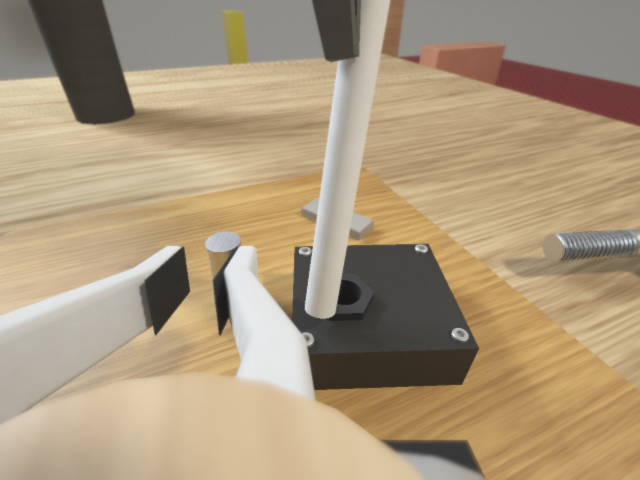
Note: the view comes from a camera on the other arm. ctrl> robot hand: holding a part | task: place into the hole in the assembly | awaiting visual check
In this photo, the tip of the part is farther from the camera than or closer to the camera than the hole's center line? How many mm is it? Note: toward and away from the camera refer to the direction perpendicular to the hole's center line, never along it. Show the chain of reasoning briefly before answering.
Lower end at (320, 309), hole at (343, 291)
Gap along the axis ≈ 2.9 mm
Pushed straight in, it lands at (320, 314)
Its miss has a component of 23.3 px closer to the camera
Scale that way ≈ 1.85 px/mm
Offset = 23.3 / 1.85 = 12.6 mm
So: closer, 12.6 mm
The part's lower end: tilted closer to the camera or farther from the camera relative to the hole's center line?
closer
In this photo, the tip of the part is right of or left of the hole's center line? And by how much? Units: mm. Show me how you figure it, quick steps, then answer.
Lower end at (320, 309), hole at (343, 291)
Gap along the axis ≈ 2.9 mm
Pushed straight in, it lands at (320, 314)
Its miss has a component of 23.0 px left
Scale that way ≈ 2.47 px/mm
Offset = 23.0 / 2.47 = 9.3 mm
So: left, 9.3 mm
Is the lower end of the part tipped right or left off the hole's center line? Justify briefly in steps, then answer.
Lower end at (320, 309)
50 mm back along its center line: (339, 181)
If it were straight, that would be at (320, 195)
The difference has a component of 17.8 px right
At about 3.18 px/mm, that's 17.8 / 3.18 = 5.6 mm
Its back end leans asin(5.6 / 50) = 6° that way, so its lower end points left
So: left
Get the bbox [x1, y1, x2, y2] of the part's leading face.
[304, 300, 335, 318]
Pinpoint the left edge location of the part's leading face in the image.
(304, 307)
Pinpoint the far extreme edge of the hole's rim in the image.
(344, 279)
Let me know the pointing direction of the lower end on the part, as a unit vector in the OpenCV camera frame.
[-0.13, 0.92, 0.36]
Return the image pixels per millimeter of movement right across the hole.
2.4
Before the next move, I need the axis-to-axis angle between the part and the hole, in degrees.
17°
